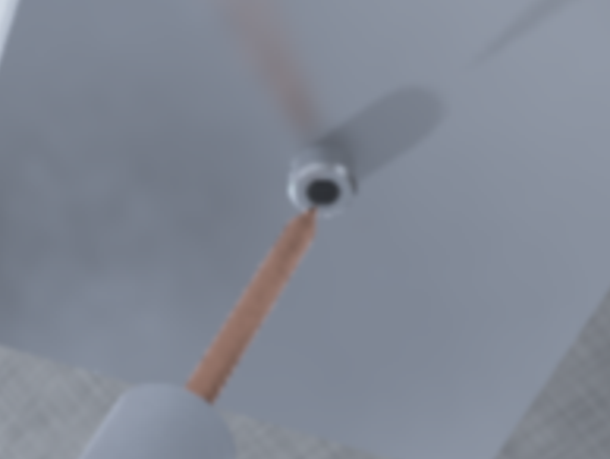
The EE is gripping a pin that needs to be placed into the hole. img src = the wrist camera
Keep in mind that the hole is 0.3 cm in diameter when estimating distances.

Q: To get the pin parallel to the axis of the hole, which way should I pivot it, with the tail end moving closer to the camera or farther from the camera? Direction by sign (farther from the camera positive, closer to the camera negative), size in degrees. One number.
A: 5

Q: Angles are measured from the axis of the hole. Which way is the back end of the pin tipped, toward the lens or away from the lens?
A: Toward the lens

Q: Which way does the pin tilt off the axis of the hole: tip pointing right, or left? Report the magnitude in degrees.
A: 18 degrees right

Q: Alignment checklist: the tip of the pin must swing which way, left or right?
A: left
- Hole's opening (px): [323, 192]
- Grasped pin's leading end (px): [315, 207]
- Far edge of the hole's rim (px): [323, 206]
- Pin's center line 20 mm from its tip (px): [231, 343]
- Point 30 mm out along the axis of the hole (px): [321, 444]
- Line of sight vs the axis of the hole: 38 degrees
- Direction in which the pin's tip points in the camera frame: [0.46, -0.56, 0.69]
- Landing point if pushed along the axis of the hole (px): [315, 192]
